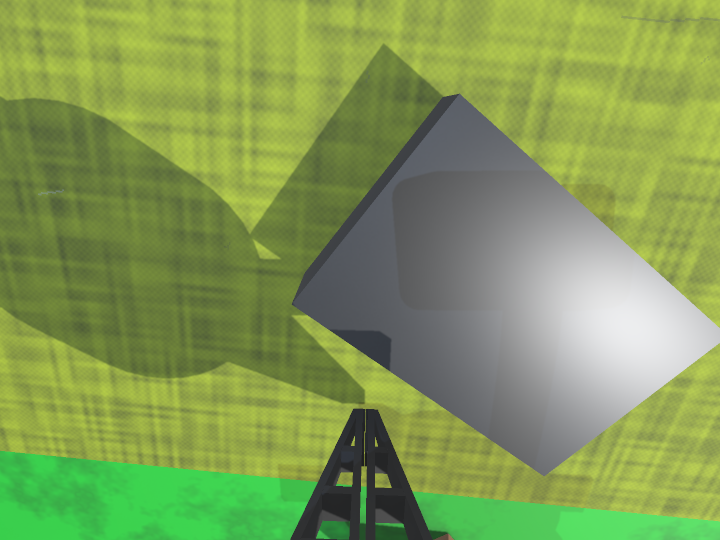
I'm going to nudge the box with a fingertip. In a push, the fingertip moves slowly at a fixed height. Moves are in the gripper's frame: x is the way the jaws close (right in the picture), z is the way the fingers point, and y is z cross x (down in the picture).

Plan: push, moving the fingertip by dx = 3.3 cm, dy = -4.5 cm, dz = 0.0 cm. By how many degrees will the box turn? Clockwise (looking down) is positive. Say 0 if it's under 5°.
0

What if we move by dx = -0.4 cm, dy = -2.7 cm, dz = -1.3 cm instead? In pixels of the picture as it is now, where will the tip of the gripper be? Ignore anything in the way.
[354, 378]
